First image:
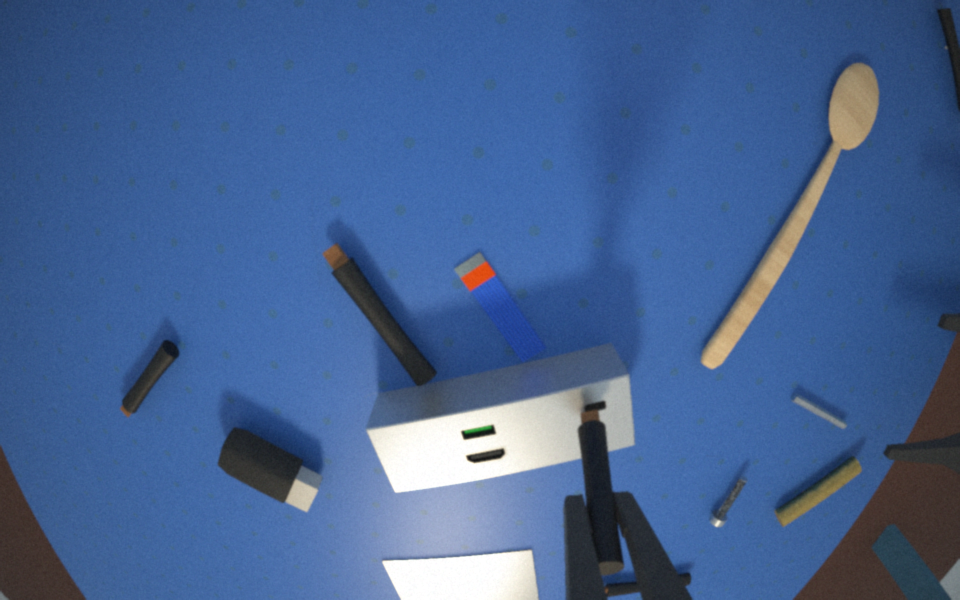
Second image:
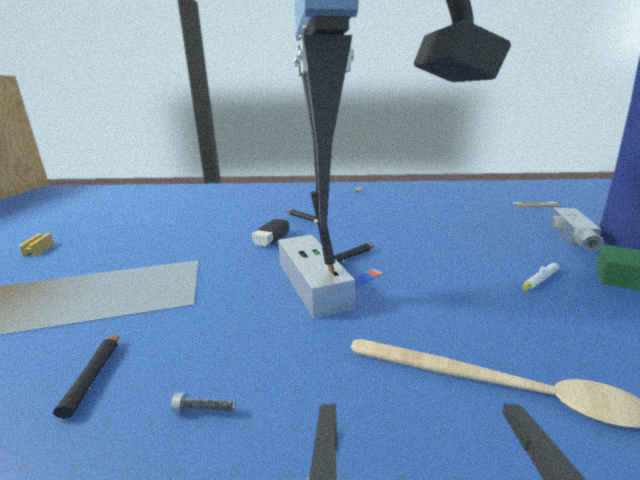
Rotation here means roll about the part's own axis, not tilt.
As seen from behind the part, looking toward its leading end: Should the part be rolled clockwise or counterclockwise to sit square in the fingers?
clockwise

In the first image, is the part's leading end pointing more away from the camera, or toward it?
away

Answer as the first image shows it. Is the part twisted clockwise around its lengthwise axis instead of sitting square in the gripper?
no

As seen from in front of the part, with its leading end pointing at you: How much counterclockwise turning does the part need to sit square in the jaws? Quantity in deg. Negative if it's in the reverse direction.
17

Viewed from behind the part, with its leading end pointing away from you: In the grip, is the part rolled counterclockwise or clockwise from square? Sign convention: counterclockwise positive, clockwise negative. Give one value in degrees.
17
